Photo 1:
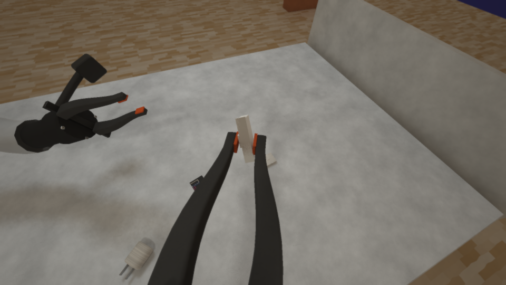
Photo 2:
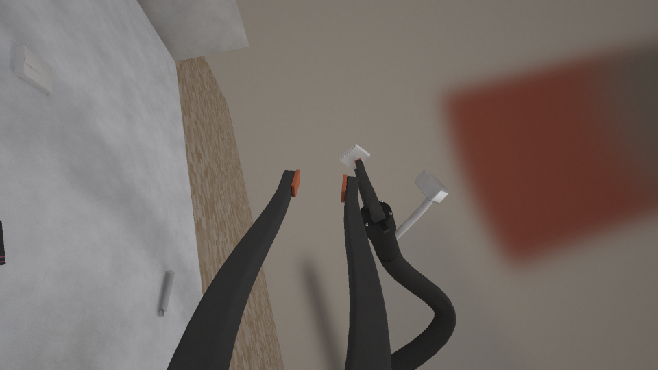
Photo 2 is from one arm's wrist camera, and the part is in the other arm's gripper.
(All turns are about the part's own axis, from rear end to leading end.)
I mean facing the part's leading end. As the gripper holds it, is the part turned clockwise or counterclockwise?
clockwise
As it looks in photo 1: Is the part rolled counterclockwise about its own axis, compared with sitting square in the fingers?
yes
